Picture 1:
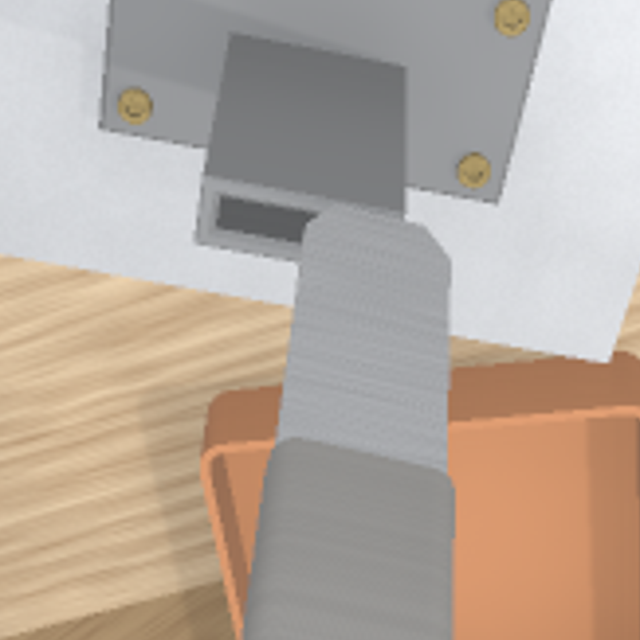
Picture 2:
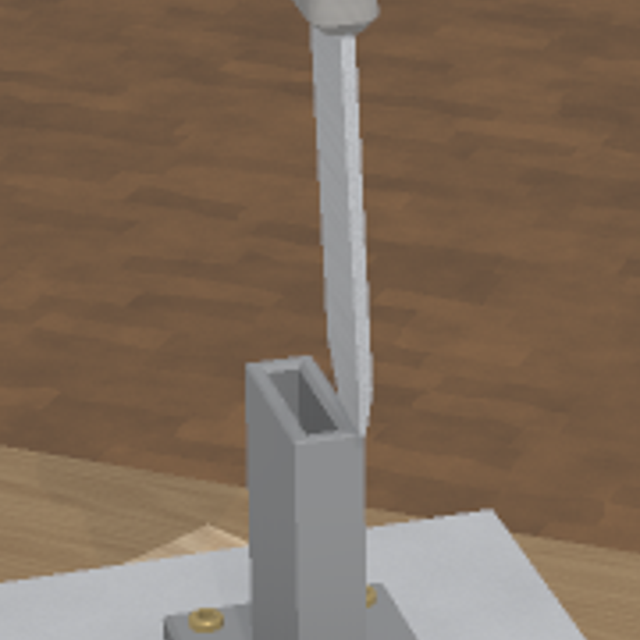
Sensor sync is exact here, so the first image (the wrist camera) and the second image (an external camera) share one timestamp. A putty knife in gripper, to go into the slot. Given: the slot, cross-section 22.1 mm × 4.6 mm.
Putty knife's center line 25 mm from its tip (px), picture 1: (372, 317)
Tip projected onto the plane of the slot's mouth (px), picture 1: (379, 214)
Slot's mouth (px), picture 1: (298, 229)
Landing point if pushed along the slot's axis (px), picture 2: (352, 423)
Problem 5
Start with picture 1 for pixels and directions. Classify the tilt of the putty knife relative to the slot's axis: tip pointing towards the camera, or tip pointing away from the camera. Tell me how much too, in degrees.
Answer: 1.8° towards
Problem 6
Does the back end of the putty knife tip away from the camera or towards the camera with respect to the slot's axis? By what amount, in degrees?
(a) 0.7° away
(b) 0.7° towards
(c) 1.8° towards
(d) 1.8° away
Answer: d
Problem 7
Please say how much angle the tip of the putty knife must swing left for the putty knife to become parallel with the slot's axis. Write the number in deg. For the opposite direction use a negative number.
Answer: 1.1
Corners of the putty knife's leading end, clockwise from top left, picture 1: (335, 203), (424, 225), (423, 231), (334, 209)
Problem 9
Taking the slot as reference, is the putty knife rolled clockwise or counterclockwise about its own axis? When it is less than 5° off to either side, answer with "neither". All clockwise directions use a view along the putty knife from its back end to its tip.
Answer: neither
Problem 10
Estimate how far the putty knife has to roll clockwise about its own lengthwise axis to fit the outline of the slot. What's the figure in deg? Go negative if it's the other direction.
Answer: -3.1
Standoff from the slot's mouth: 1 mm
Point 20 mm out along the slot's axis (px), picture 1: (291, 304)
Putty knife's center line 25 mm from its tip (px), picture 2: (343, 249)
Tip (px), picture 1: (379, 217)
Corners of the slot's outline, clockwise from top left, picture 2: (267, 367), (298, 363), (340, 427), (307, 431)
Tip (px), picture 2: (352, 416)
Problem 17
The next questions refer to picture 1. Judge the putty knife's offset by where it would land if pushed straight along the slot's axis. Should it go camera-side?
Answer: No.
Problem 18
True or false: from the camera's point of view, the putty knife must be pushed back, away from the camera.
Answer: True
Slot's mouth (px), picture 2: (303, 396)
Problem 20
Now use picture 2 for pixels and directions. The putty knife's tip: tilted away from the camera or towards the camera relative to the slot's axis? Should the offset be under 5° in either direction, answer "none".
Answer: none
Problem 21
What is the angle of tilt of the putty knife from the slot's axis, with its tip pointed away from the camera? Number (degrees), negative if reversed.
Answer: -0.4
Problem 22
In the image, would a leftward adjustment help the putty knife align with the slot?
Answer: Yes
